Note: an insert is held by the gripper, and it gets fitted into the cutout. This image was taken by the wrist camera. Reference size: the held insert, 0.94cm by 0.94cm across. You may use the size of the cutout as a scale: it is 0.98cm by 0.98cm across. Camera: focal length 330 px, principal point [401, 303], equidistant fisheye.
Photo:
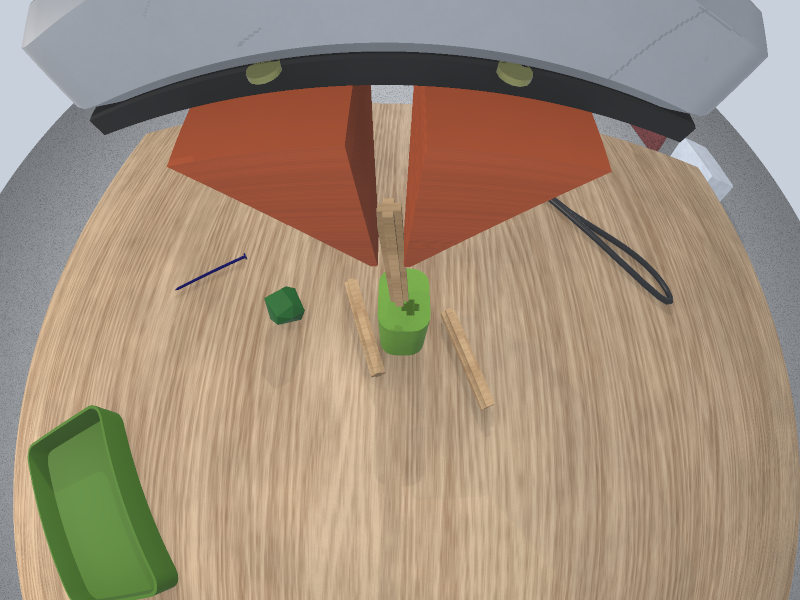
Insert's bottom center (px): [399, 298]
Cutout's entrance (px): [410, 307]
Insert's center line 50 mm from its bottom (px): [392, 241]
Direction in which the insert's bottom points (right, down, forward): [0.05, 0.45, 0.89]
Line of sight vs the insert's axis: 27.8°
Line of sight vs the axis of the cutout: 26.4°
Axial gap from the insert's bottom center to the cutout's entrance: 8.3 mm
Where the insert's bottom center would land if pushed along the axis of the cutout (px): [399, 305]

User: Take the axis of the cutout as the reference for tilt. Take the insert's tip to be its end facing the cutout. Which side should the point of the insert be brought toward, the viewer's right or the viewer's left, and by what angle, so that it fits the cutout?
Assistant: The viewer's left, 4.7°

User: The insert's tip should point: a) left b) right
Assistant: a

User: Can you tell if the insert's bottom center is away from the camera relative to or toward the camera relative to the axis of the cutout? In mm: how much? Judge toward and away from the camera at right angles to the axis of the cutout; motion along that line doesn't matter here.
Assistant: Away, 0.5 mm

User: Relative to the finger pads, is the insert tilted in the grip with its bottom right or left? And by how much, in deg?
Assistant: Right, 4.7°
